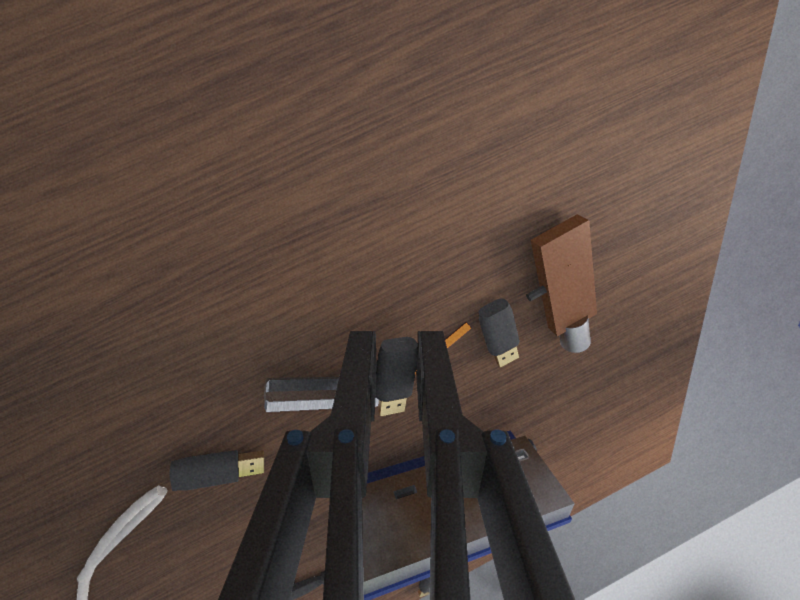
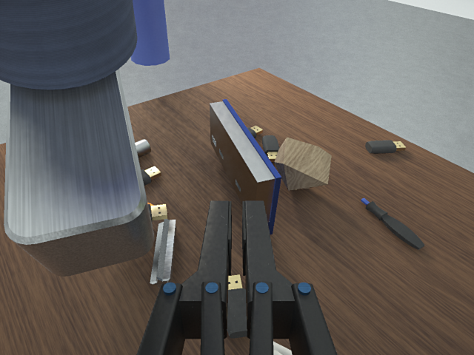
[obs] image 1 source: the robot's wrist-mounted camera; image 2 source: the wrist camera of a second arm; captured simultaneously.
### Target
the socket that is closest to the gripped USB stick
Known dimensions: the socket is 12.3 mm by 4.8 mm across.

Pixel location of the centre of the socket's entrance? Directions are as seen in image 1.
(405, 492)
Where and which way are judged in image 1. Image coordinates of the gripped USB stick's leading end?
(391, 410)
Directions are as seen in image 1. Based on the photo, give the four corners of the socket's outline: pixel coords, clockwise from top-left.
(393, 491), (414, 484), (417, 492), (396, 499)
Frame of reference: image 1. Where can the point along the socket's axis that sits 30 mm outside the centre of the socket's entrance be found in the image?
(406, 458)
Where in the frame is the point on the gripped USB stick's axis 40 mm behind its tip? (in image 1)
(399, 345)
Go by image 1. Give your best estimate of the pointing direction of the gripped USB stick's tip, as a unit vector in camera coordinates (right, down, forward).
[-0.09, 0.82, 0.57]
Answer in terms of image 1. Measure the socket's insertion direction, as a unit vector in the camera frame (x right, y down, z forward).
[0.00, 0.83, 0.55]
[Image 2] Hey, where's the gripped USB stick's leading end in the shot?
(166, 211)
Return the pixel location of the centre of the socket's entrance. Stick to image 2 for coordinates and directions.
(238, 185)
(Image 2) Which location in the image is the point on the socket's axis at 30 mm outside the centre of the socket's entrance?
(203, 193)
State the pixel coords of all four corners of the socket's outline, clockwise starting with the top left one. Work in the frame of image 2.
(235, 178), (240, 188), (240, 192), (235, 183)
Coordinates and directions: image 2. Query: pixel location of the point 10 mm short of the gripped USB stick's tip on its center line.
(153, 213)
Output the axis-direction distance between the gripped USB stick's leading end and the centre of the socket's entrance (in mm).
61 mm
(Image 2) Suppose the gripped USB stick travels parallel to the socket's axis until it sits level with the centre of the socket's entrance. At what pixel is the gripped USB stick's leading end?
(240, 194)
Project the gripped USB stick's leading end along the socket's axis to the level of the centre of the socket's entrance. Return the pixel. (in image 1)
(392, 486)
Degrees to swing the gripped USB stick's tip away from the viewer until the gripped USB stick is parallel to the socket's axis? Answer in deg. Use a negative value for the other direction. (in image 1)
-2
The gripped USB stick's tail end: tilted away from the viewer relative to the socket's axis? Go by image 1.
No
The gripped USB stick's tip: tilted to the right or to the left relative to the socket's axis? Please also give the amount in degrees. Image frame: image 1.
Left, 5 deg
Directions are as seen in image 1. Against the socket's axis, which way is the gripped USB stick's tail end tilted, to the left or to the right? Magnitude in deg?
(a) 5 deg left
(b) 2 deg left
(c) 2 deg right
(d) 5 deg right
d
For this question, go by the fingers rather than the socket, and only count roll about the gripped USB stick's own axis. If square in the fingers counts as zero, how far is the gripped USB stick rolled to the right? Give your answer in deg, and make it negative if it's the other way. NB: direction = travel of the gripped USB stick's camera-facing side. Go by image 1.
18
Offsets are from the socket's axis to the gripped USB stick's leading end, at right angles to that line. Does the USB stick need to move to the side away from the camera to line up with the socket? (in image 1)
No
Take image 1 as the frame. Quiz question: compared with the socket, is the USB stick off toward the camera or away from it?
Away from it
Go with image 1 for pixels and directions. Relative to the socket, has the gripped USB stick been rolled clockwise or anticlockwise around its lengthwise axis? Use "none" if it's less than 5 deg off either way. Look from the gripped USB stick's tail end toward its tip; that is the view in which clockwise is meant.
none
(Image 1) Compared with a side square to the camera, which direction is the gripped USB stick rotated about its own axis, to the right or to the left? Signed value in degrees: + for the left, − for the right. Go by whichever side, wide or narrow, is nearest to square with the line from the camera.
-23
